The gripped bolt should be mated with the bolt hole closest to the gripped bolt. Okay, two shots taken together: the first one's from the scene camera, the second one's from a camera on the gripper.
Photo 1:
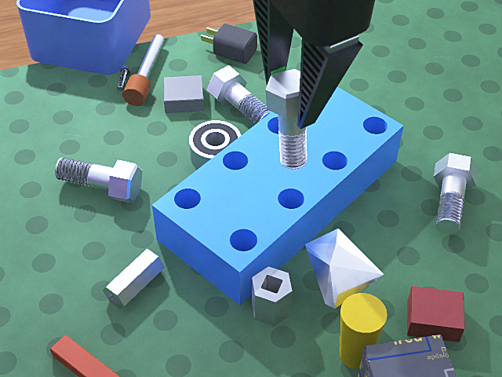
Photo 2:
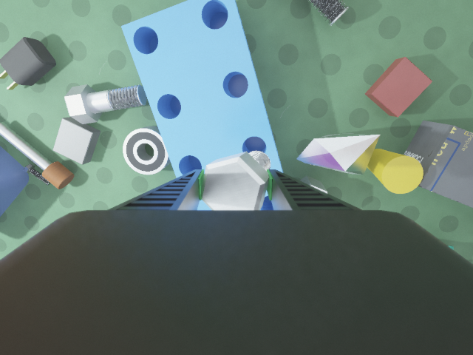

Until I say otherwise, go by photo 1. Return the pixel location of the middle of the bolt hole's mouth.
(291, 198)
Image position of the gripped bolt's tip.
(293, 161)
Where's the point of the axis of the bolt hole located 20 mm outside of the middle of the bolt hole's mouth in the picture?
(292, 181)
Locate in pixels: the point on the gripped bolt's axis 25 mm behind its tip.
(292, 134)
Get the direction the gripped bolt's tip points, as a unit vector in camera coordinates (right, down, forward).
[0.07, 0.76, 0.65]
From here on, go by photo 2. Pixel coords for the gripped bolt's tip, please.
(257, 163)
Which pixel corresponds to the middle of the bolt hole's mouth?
(254, 148)
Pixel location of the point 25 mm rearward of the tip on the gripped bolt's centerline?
(249, 171)
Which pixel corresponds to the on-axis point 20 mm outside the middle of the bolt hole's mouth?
(253, 152)
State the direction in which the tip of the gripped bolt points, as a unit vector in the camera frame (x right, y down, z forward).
[0.26, -0.24, 0.94]
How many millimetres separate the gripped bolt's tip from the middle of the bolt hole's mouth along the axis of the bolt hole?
48.4 mm
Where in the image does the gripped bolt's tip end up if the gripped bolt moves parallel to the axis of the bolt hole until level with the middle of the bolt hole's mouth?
(259, 151)
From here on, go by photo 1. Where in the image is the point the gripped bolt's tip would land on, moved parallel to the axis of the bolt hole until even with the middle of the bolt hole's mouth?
(290, 203)
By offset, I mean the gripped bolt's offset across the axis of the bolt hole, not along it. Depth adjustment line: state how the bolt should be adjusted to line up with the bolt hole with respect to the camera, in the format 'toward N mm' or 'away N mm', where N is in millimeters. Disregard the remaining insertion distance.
away 5.0 mm
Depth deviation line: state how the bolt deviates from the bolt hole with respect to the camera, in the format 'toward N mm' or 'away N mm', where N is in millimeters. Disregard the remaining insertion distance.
toward 5.0 mm
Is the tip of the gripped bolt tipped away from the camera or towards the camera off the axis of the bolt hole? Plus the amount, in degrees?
8° towards
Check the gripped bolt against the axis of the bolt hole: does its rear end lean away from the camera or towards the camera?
away
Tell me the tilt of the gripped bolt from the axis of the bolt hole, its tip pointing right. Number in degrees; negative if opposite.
5
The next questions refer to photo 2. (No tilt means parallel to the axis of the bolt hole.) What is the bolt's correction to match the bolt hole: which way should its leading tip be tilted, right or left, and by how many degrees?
Left, 10 degrees
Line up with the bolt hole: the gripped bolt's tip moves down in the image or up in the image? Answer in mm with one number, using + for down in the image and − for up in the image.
-2.7
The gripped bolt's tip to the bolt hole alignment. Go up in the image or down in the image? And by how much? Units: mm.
2.7 mm up
